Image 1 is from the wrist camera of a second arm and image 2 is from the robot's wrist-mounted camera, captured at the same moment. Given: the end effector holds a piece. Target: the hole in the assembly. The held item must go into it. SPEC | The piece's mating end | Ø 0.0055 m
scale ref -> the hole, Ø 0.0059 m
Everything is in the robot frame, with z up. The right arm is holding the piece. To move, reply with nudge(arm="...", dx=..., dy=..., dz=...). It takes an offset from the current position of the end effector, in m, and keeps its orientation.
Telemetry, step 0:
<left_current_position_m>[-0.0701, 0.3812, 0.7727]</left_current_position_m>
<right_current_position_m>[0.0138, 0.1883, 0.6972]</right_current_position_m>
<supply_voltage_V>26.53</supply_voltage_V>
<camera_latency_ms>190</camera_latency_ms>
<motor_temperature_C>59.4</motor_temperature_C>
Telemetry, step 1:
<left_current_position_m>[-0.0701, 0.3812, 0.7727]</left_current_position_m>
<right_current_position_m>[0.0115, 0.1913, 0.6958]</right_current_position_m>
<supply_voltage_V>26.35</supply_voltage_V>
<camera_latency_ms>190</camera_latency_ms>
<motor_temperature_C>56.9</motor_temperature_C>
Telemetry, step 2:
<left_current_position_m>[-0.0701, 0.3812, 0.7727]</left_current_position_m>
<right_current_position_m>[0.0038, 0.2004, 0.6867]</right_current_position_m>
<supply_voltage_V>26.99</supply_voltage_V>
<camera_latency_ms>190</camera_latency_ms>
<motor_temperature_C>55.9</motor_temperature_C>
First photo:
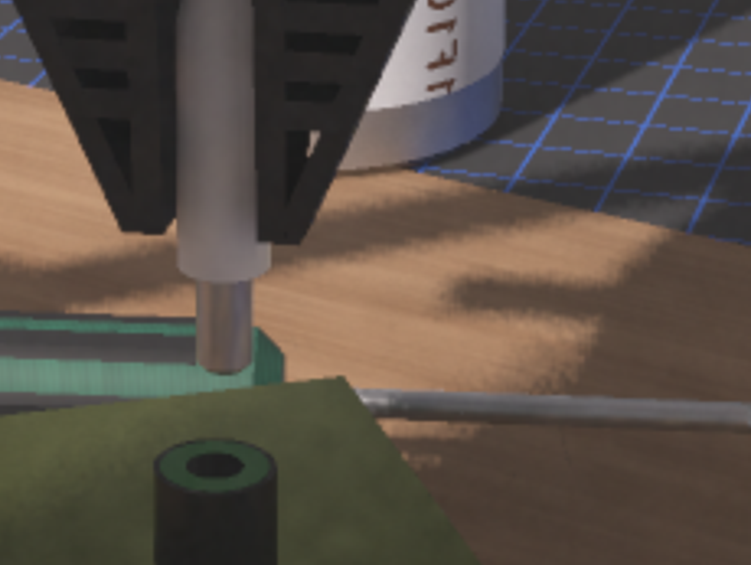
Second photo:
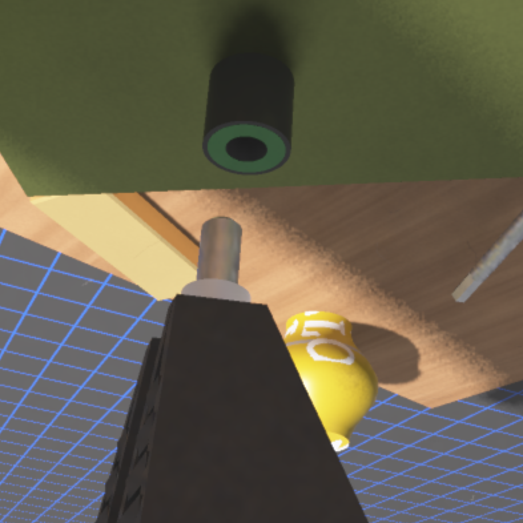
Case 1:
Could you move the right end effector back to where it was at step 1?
nudge(arm="right", dx=0.0077, dy=-0.0091, dz=0.0091)
